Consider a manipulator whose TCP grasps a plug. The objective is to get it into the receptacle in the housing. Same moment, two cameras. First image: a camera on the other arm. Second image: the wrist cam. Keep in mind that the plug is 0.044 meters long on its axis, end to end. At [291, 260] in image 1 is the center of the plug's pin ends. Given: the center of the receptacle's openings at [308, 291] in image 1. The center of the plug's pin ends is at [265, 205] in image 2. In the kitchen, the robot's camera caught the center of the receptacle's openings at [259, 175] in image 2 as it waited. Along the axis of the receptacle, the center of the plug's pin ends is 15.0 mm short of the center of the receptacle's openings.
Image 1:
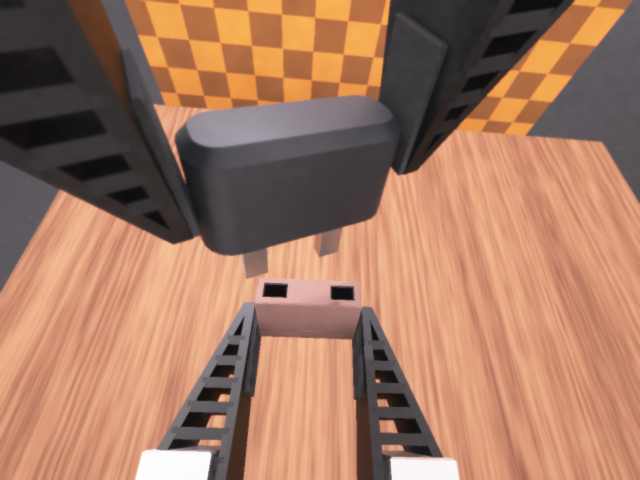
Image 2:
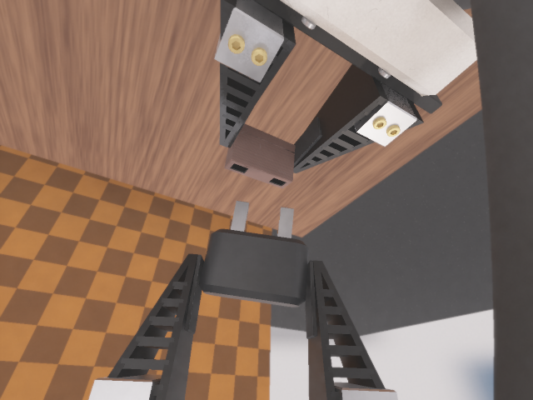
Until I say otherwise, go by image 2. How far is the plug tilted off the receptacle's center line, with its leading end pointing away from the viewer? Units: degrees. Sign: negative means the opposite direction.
1
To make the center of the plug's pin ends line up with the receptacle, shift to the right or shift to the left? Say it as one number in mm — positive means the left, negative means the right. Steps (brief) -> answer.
Leading end at [265, 205], receptacle at [259, 175]
Gap along the axis ≈ 15.0 mm
Pushed straight in, it lands at [268, 179]
Its miss has a component of 9.3 px to the right
Scale that way ≈ 1.95 px/mm
Offset = 9.3 / 1.95 = 4.8 mm
Final answer: 4.8
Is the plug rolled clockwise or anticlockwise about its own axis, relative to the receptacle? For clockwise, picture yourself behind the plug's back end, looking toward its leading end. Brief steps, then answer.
Across its leading end, its midline runs from [236, 201] to [293, 209]
Matched to the receptacle, that would run from [238, 196] to [289, 214]
So it's rolled about 25° anticlockwise
Final answer: Anticlockwise
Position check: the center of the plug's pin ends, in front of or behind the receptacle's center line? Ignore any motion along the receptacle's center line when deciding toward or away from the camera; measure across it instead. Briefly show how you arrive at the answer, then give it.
Image 2: leading end at [265, 205], receptacle at [259, 175]
Image 1: leading end at [291, 260], receptacle at [308, 291]
Let g be the gap along the axis, d the offset away from image 2's camera, and s the offset to the right in image 2
s ≈ 4.8 mm
In image 2 it looks 14.3 mm out along the axis: 0.87 g + 0.5 d - 0.01 s = 14.3
In image 1 it looks 8.7 mm out along the axis: 0.55 g + 0.76 d - 0.34 s = 8.7
Solving: g = 14.9 mm, d = 2.8 mm
Final answer: Behind
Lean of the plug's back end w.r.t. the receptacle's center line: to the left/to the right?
Left
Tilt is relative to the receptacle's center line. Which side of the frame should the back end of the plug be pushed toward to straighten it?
Right
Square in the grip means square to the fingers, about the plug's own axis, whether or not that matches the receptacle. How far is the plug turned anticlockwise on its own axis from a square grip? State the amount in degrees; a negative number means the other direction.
0
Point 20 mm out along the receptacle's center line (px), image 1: [310, 251]
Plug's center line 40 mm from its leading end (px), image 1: [296, 136]
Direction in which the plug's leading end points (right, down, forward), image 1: [-0.09, 0.68, 0.73]
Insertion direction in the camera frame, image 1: [-0.05, 0.68, 0.73]
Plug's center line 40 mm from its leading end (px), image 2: [252, 289]
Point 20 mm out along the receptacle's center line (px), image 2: [254, 211]
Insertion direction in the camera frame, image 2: [0.10, -0.90, 0.42]
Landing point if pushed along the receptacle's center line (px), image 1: [292, 289]
